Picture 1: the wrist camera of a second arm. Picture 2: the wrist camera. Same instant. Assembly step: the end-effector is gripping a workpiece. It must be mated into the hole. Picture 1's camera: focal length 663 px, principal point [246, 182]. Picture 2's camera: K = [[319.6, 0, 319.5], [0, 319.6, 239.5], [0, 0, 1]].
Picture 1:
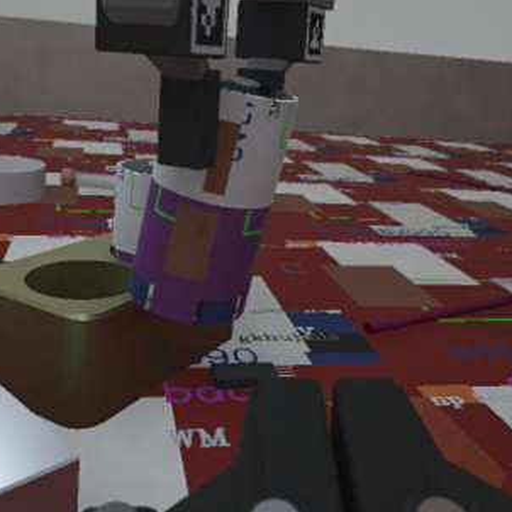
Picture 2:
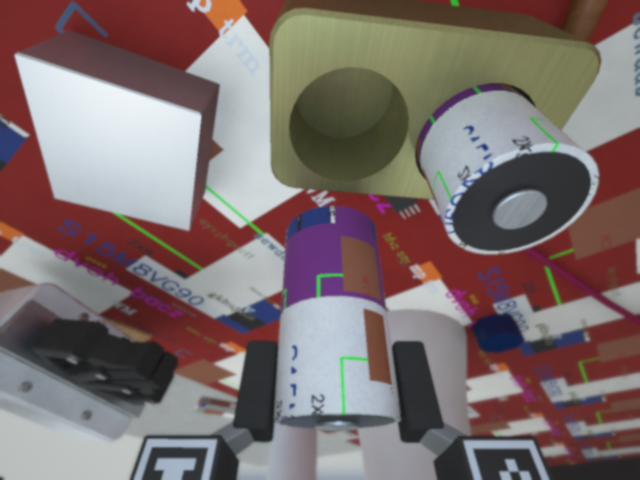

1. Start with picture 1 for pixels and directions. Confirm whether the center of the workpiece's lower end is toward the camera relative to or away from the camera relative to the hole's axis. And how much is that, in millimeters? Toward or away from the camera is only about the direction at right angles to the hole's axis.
toward, 24.1 mm
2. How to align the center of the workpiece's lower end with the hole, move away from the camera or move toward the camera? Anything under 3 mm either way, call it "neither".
away
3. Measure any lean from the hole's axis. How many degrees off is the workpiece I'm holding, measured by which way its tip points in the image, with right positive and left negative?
-8°
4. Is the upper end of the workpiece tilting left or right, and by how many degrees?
Right, 8 degrees
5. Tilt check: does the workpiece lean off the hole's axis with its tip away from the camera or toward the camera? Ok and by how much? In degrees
away, 5 degrees
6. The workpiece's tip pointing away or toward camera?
away
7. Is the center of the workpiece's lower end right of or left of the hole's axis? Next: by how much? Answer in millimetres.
right, 30.1 mm
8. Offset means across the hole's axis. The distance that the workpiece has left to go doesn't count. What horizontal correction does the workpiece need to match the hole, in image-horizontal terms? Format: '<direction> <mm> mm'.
left 30.1 mm
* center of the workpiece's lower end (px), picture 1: [186, 296]
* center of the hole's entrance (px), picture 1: [83, 278]
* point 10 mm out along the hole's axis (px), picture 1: [85, 247]
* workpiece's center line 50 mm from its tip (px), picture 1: [227, 124]
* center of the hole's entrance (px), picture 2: [348, 131]
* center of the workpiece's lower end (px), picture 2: [330, 234]
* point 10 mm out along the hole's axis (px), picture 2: [350, 148]
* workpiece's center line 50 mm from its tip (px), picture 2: [335, 378]
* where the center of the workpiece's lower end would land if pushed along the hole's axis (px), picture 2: [330, 226]
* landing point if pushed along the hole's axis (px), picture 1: [185, 311]
